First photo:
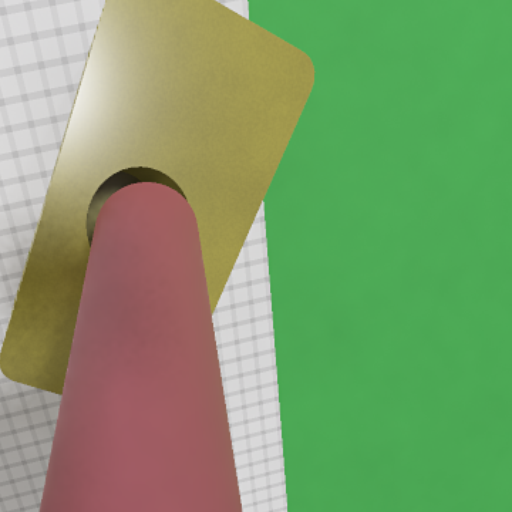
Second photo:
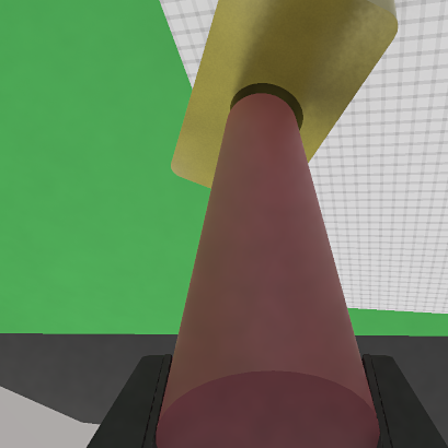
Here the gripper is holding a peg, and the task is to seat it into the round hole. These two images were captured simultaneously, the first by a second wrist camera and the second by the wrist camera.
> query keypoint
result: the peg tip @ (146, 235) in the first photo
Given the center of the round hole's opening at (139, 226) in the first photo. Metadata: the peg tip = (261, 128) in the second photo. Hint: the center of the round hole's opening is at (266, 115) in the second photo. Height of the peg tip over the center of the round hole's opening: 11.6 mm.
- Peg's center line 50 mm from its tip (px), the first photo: (144, 334)
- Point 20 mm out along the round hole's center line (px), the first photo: (151, 231)
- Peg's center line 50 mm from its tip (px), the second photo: (262, 182)
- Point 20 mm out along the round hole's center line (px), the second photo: (258, 144)
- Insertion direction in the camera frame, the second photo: [0.16, -0.73, 0.67]
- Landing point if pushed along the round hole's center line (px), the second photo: (266, 112)
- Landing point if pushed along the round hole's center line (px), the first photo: (139, 232)

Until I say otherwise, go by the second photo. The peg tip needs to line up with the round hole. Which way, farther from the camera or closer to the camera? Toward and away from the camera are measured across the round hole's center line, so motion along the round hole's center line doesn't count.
Farther

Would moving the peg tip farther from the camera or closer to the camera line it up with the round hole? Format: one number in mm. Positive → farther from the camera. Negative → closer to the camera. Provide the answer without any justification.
1.8

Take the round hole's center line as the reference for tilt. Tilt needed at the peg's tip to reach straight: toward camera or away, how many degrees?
Toward, 21°

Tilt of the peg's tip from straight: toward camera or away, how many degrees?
Away, 21°

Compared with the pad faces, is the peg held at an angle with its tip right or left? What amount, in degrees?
Left, 1°
